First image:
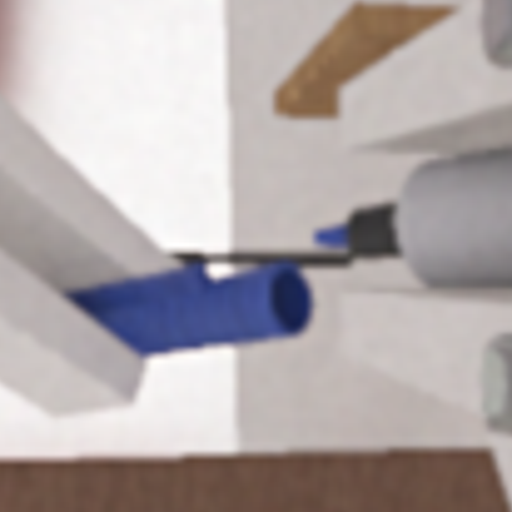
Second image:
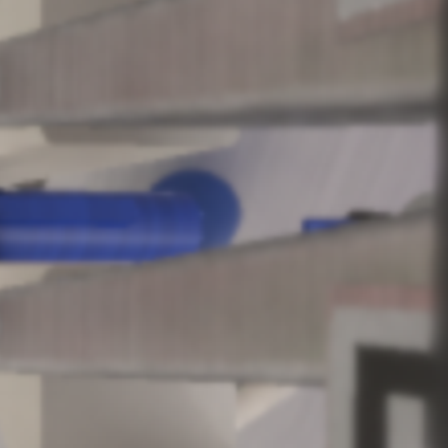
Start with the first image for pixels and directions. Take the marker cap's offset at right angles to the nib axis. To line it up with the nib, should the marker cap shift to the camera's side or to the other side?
the camera's side
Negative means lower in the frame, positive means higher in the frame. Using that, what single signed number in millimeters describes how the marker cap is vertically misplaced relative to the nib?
-7 mm
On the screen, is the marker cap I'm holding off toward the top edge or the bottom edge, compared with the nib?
bottom
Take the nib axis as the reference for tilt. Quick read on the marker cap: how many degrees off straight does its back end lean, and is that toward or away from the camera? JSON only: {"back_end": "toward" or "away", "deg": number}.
{"back_end": "toward", "deg": 5}
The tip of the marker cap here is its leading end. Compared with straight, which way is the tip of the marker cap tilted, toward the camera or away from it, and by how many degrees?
Away from the camera, 5°
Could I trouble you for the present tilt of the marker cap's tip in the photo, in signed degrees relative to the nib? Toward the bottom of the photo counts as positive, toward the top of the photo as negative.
-5°
